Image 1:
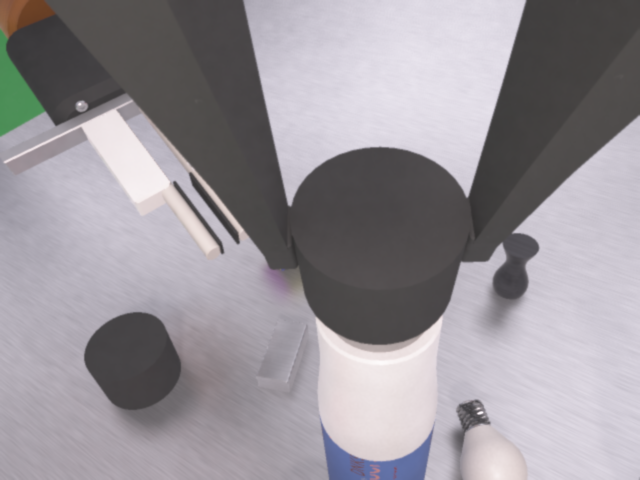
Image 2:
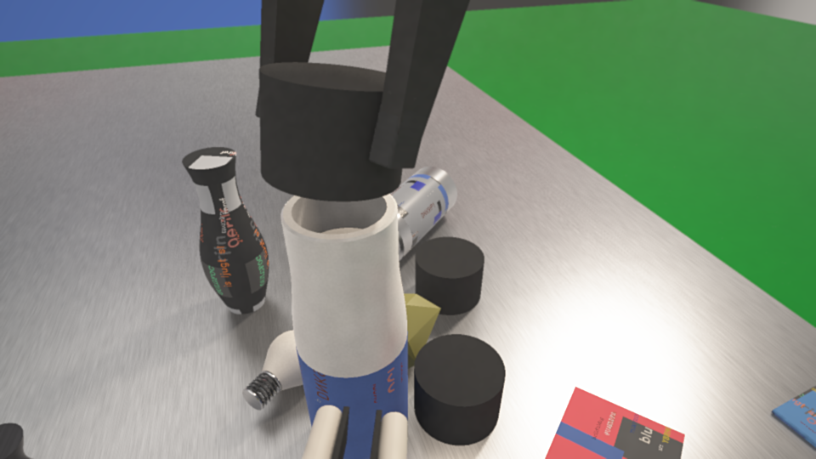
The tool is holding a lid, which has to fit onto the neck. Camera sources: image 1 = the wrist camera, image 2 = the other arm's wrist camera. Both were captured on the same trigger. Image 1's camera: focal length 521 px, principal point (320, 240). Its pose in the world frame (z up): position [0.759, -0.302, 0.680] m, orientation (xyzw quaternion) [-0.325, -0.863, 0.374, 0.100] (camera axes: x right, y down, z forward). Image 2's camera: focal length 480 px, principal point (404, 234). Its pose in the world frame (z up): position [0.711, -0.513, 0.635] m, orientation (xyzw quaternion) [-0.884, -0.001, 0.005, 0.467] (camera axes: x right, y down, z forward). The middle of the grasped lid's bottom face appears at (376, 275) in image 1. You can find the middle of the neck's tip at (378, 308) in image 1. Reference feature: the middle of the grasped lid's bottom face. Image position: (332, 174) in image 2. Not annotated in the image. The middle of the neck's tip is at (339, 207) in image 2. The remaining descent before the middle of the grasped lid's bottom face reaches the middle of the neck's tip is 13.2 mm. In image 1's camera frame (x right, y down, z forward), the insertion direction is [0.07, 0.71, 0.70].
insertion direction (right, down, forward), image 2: [0.01, 0.83, 0.56]
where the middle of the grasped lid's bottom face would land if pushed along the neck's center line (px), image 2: (336, 210)
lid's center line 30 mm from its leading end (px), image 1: (378, 213)
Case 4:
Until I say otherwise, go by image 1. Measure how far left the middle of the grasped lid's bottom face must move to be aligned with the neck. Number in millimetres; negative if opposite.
-0.5
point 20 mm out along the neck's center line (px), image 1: (378, 264)
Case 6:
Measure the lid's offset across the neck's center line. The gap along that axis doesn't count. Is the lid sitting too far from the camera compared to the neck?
Yes
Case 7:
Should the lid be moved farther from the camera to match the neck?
No
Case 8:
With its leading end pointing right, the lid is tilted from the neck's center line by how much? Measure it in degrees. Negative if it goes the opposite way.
-1
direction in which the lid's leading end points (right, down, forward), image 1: [0.07, 0.57, 0.82]
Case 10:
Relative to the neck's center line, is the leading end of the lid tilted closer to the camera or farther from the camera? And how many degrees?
farther, 11 deg
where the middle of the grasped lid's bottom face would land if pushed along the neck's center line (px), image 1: (376, 303)
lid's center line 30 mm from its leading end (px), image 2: (337, 78)
